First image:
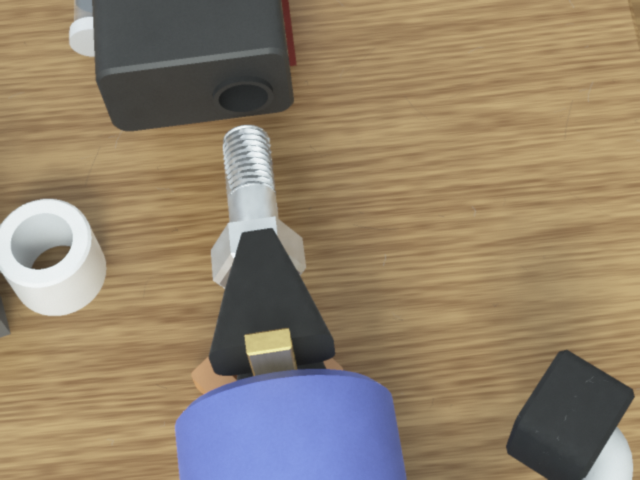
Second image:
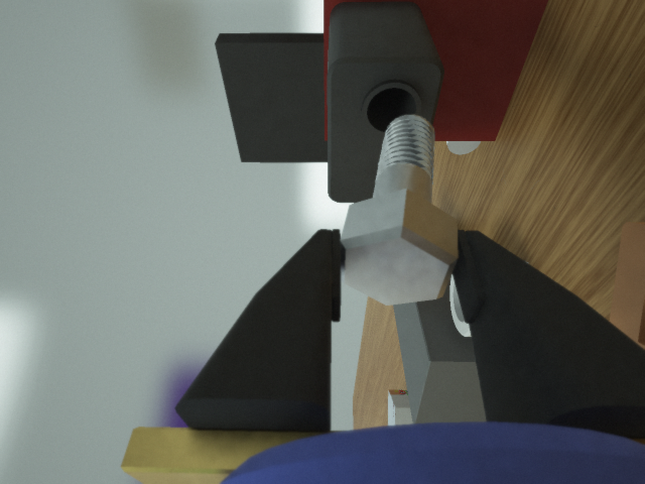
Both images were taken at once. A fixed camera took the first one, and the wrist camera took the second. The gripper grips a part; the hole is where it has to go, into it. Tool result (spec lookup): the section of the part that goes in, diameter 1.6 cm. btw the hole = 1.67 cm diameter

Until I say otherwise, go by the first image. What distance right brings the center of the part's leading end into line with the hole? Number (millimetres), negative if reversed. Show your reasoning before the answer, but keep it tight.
Tip at [245, 139], hole at [243, 98]
Gap along the axis ≈ 13.2 mm
Pushed straight in, it lands at [242, 106]
Its miss has a component of 2.0 px left
Scale that way ≈ 2.98 px/mm
Offset = 2.0 / 2.98 = 0.7 mm
So: 0.7
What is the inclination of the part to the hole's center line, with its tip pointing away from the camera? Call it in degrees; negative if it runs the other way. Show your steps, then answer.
Tip at [245, 139]
30 mm back along its center line: [253, 209]
If it were straight, that would be at [254, 219]
The difference has a component of 8.2 px towards the camera
At about 1.46 px/mm, that's 8.2 / 1.46 = 5.6 mm
Its back end leans asin(5.6 / 30) = 11° that way, so its tip points away from the camera
So: 11
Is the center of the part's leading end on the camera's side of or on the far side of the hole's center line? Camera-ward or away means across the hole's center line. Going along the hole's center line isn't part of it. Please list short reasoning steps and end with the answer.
The first image: tip at [245, 139], hole at [243, 98]
The second image: tip at [409, 135], hole at [391, 111]
Let g be the gap along the axis, d the offset away from the first image's camera, and s the offset to the right in the first image
s ≈ -0.7 mm
In the first image it looks 13.7 mm out along the axis: 0.84 g + 0.55 d = 13.7
In the second image it looks 4.3 mm across the axis (right is positive): 0.95 d + 0.32 s = 4.3
Solving: g = 13.2 mm, d = 4.8 mm
So: Far side
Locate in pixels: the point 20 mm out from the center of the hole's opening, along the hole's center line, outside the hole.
[248, 149]
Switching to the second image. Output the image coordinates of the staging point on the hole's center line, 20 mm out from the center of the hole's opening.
[397, 145]
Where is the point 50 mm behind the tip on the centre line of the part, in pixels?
[395, 251]
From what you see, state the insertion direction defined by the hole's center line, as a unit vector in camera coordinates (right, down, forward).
[0.03, -0.75, 0.66]
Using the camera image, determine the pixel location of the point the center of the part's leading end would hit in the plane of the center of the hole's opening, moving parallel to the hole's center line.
[404, 113]
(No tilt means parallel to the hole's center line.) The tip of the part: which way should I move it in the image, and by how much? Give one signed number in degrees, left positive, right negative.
10°
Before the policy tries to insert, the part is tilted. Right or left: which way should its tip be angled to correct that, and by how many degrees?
Left, 10 degrees
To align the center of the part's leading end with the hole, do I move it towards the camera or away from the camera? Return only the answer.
Towards
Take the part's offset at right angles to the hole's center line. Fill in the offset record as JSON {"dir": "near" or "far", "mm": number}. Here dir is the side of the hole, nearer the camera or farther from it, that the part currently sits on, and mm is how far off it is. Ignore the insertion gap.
{"dir": "far", "mm": 2.3}
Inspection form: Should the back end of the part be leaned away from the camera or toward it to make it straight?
The back end should be leaned 4° away from the camera.
